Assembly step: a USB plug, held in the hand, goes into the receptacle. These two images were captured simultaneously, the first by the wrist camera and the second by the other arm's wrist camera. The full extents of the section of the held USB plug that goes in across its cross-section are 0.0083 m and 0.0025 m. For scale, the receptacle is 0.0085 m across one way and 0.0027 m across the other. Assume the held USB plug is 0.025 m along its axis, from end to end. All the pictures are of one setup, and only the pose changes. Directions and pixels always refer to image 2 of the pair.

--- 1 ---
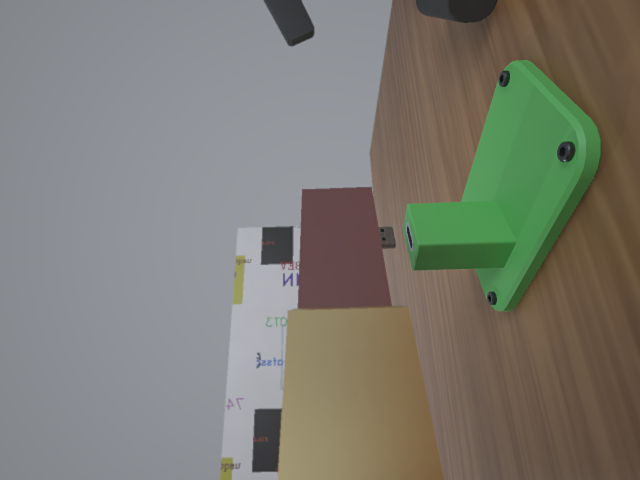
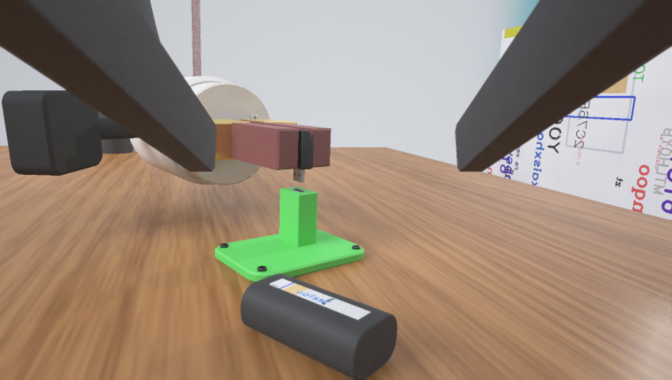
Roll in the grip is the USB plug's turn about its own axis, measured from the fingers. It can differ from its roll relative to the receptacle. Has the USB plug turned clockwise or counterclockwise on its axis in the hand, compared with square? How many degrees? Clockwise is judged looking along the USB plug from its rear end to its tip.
0.0°

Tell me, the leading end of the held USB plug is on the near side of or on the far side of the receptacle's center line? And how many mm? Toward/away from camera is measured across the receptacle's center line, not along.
0.0 mm

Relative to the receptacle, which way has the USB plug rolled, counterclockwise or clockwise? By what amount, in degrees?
0.0°

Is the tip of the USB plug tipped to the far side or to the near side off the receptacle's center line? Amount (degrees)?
0.0°

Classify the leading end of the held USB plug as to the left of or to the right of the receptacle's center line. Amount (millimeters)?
0.0 mm

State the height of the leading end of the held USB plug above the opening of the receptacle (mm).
4.8

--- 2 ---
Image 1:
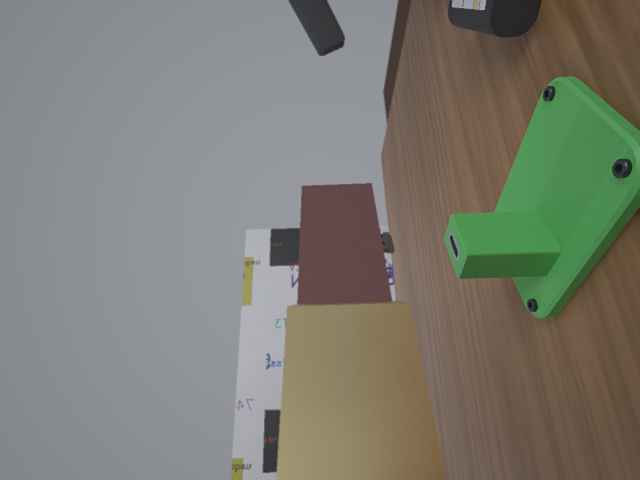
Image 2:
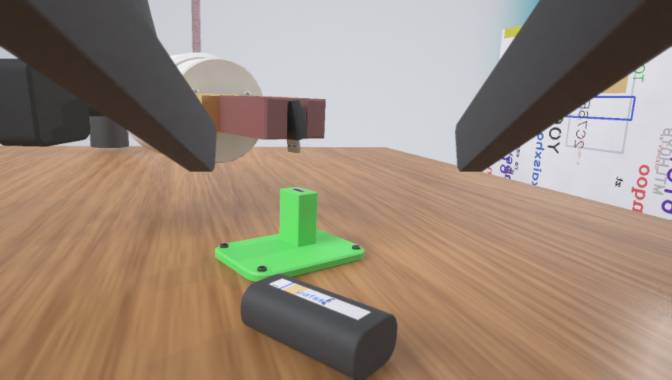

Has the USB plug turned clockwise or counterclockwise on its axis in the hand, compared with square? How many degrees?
9.9° counterclockwise

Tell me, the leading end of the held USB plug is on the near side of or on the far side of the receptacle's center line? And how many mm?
0.9 mm to the near side

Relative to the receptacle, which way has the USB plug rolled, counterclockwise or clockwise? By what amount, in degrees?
9.8° counterclockwise

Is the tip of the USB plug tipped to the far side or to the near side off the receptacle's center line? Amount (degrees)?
6.5° to the far side

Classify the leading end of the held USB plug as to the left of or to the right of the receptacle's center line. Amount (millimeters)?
2.5 mm left

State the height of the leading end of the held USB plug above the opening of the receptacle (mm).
19.6

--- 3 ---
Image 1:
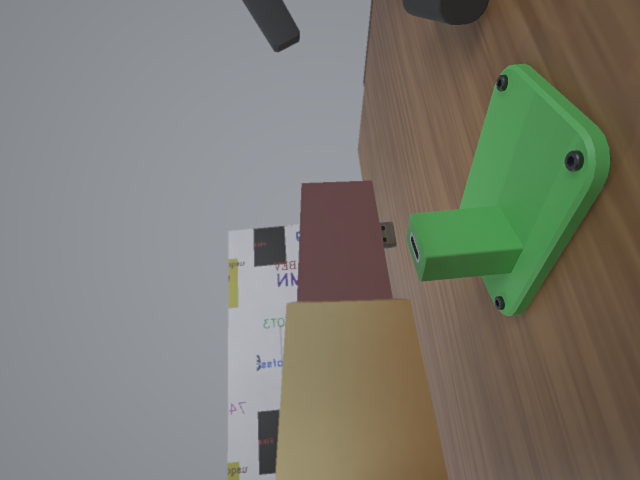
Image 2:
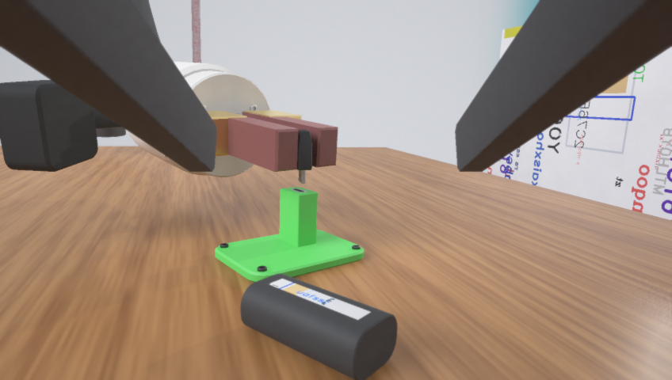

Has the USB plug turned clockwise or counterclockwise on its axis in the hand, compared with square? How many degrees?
25.1° clockwise

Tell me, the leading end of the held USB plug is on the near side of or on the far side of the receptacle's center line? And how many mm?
4.7 mm to the near side

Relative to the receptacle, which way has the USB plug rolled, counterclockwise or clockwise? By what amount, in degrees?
24.2° clockwise

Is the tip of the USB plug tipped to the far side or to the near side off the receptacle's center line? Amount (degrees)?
0.5° to the far side

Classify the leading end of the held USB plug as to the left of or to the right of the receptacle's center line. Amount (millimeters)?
1.6 mm right

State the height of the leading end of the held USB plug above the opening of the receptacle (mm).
5.2

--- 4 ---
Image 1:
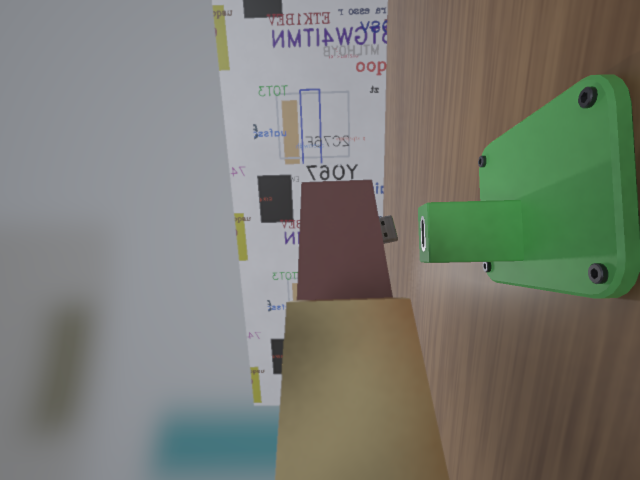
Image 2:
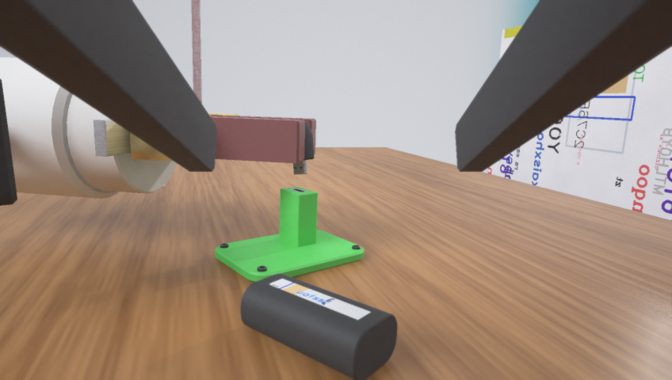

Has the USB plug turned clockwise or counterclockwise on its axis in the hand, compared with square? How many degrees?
29.2° clockwise

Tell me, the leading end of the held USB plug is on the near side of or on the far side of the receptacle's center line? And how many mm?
1.9 mm to the near side

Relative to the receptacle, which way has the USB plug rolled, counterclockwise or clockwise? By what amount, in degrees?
11.8° counterclockwise

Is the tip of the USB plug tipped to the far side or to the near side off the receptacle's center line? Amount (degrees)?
8.9° to the near side

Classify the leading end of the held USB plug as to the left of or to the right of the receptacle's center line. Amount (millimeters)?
0.7 mm right

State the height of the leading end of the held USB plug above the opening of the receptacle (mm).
8.6

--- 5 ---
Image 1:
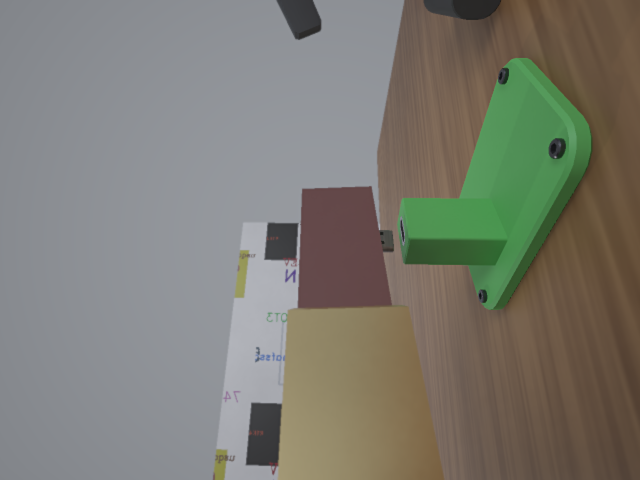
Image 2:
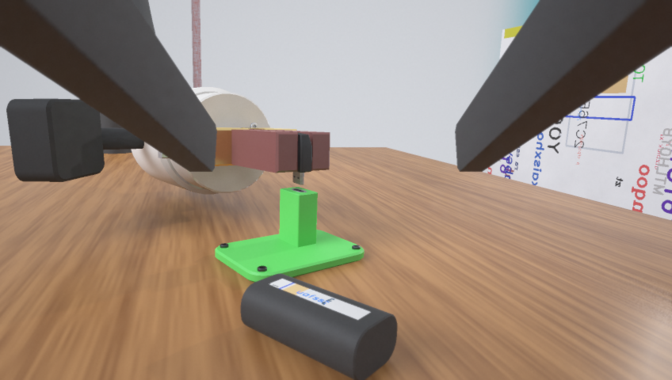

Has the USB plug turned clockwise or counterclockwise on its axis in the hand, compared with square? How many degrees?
0.5° clockwise

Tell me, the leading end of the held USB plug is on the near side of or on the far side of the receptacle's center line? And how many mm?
3.4 mm to the far side

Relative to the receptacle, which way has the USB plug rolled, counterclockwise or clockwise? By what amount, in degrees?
0.6° clockwise

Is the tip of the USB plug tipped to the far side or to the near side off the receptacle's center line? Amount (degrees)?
1.9° to the far side

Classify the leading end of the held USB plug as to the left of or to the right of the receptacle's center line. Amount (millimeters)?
0.3 mm left

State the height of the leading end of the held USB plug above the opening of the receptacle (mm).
3.0
